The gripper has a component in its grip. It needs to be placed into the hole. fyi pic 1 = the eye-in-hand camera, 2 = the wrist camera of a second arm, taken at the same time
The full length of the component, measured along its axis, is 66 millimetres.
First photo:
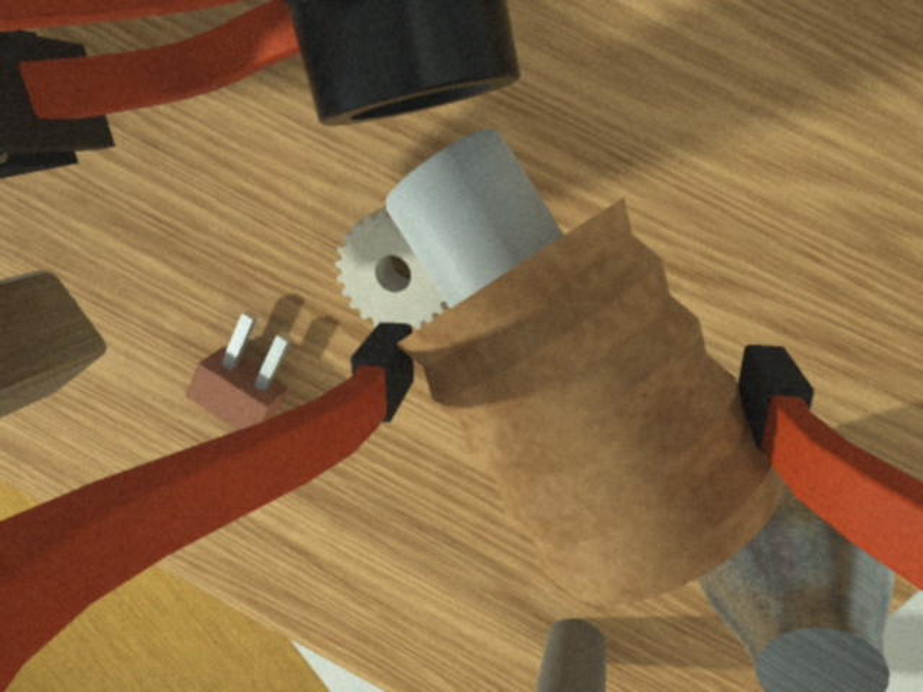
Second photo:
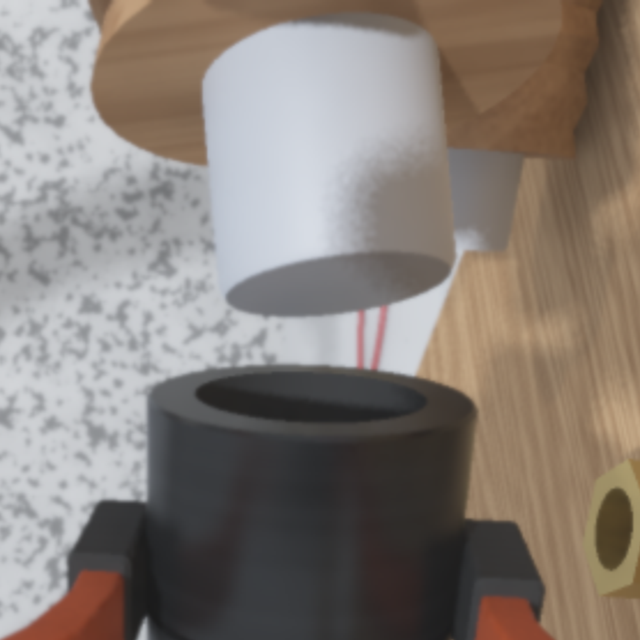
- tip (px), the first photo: [440, 168]
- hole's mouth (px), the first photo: [420, 103]
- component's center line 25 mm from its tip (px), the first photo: [527, 305]
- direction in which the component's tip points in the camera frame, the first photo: [-0.54, -0.84, -0.05]
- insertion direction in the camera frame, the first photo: [-0.22, -0.94, -0.28]
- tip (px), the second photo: [336, 287]
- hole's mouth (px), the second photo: [309, 394]
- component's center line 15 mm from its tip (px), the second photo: [322, 121]
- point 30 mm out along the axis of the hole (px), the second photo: [330, 31]
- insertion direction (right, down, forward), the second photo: [-0.01, 0.93, 0.36]
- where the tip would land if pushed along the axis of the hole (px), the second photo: [329, 394]
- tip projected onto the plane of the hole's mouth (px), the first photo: [425, 102]
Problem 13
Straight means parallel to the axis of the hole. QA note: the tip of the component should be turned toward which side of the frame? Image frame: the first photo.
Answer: Right
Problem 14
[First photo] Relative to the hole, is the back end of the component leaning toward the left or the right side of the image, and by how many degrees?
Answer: Toward the right side, 20 degrees
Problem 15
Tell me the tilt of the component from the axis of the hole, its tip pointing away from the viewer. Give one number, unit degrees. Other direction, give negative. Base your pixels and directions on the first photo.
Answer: 13
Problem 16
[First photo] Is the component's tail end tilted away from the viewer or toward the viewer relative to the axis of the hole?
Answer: toward
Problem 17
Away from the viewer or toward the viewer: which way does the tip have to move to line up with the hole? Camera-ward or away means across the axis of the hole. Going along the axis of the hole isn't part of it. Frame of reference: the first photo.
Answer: toward
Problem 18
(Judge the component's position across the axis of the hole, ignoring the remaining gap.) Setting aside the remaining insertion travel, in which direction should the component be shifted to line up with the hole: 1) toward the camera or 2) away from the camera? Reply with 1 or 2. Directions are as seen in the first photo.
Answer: 1
